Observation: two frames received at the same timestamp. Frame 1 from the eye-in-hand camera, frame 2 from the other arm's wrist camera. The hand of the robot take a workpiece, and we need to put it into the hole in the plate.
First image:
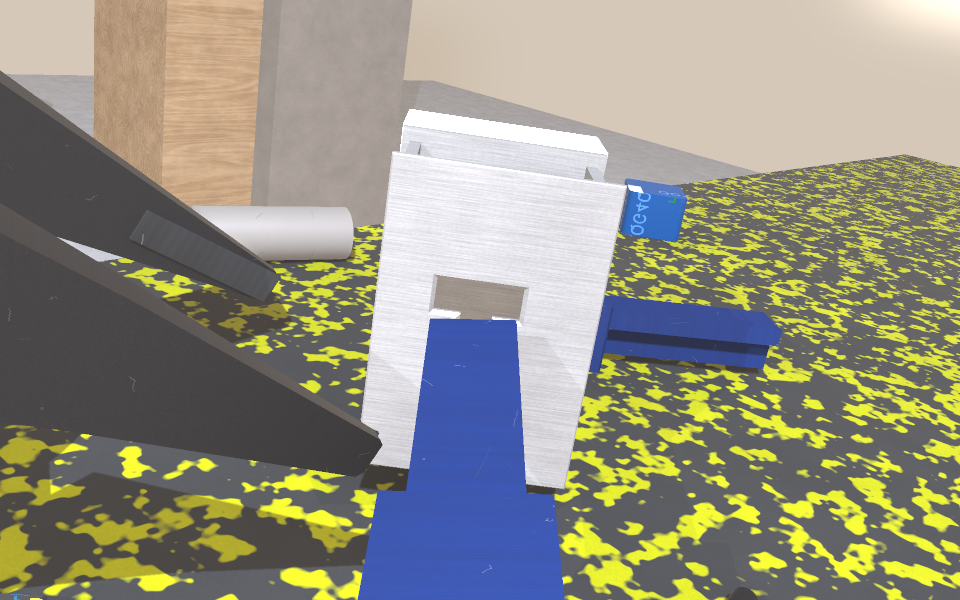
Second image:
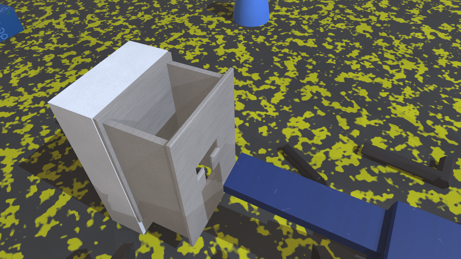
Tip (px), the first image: (472, 357)
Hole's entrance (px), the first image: (474, 325)
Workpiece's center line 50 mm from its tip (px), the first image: (467, 488)
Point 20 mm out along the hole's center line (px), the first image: (474, 359)
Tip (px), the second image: (232, 178)
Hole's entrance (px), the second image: (209, 165)
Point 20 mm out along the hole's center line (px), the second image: (247, 179)
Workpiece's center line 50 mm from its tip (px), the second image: (334, 221)
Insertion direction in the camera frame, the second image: [-0.90, -0.29, 0.32]
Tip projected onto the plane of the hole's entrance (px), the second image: (210, 169)
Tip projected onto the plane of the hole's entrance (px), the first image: (472, 336)
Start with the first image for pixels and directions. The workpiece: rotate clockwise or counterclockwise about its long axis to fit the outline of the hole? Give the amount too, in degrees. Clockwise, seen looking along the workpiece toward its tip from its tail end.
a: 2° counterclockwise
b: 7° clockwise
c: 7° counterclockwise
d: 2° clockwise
b
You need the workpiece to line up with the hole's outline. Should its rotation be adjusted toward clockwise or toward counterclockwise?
It should be adjusted toward clockwise.
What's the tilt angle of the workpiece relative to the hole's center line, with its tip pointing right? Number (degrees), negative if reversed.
1
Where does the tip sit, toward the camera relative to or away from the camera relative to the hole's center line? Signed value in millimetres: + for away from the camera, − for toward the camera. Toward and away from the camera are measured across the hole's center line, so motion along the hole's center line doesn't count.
3
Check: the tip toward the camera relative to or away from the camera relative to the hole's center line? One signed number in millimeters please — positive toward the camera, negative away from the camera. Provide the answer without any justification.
-3
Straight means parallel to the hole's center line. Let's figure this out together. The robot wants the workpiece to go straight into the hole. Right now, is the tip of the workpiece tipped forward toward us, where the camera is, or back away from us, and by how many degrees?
Forward toward us, 4 degrees.
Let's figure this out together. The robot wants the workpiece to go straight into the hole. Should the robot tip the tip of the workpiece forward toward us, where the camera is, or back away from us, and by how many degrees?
Back away from us, 4 degrees.
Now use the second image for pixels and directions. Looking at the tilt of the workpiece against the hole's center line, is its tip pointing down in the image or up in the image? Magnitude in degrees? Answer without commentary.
Up, 2°
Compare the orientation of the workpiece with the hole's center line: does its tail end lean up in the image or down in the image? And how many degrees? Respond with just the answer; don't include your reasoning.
Down, 2°
